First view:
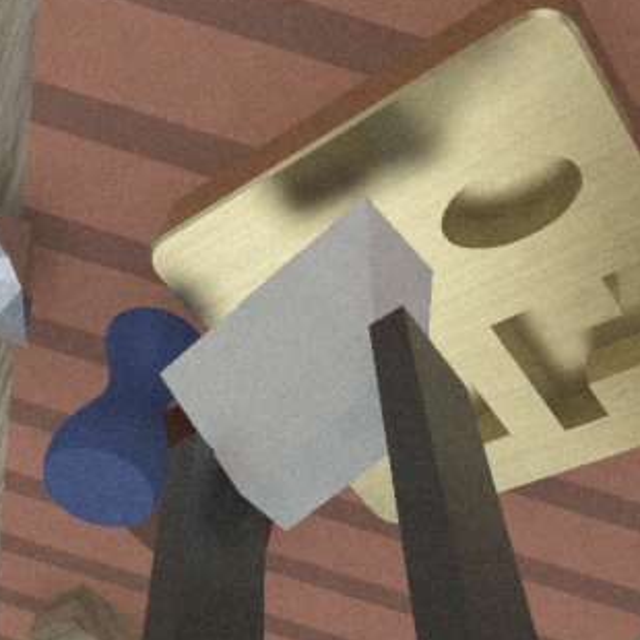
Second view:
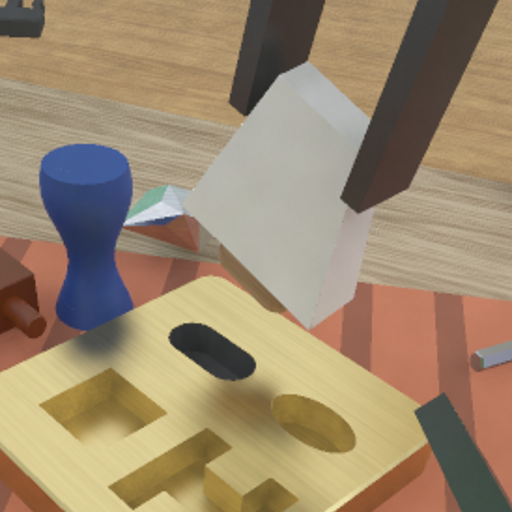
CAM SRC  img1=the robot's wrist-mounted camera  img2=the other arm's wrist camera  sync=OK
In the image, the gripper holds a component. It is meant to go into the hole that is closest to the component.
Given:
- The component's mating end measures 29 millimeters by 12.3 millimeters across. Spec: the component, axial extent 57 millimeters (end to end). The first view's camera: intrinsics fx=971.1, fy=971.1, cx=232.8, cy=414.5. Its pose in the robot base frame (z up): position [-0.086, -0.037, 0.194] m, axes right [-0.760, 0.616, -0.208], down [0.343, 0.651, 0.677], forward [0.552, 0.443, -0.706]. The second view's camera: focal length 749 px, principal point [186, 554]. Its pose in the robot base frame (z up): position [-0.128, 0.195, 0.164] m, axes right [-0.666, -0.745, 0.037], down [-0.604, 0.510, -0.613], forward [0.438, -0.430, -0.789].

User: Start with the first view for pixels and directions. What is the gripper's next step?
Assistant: Tilt the component's rear end 14° left and 14° to the far side, pivoting on its tip. Turn it 5° clockwise, as seen from its rear end. Move the component 9.3 mm right and 11.2 mm to the far side. Then slide it straight in.
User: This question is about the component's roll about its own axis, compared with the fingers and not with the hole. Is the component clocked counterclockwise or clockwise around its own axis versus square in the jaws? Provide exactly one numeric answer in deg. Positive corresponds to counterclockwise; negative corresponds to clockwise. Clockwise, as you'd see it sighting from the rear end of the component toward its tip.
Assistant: 5
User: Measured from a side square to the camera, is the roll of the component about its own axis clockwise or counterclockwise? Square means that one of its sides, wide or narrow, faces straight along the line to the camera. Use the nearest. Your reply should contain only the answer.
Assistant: counterclockwise
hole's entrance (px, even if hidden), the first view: [333, 292]
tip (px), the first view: [286, 298]
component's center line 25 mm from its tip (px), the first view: [302, 358]
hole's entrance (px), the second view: [211, 350]
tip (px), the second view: [255, 278]
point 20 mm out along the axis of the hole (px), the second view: [216, 294]
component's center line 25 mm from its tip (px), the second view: [285, 214]
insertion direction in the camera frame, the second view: [-0.04, 0.61, 0.79]
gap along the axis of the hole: 20.4 mm
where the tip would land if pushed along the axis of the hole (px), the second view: [248, 336]
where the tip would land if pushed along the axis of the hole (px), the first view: [302, 242]
